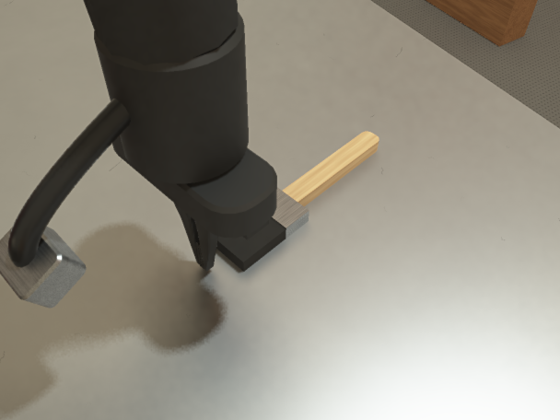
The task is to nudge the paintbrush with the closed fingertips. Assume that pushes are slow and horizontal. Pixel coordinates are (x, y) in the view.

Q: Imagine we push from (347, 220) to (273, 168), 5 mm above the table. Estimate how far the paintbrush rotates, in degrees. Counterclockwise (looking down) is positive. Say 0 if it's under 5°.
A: 36

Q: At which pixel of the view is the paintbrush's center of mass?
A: (290, 200)

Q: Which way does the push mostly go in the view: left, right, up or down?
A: left
